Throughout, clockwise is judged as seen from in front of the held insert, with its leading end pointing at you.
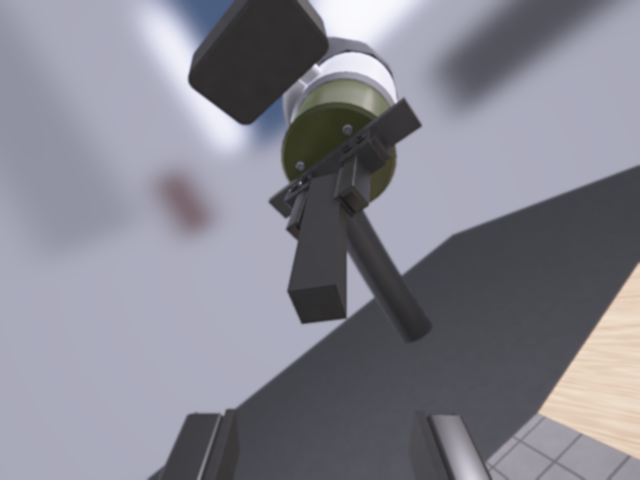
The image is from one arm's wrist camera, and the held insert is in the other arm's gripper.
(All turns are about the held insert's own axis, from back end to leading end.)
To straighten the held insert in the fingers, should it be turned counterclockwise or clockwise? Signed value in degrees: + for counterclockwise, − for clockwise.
26
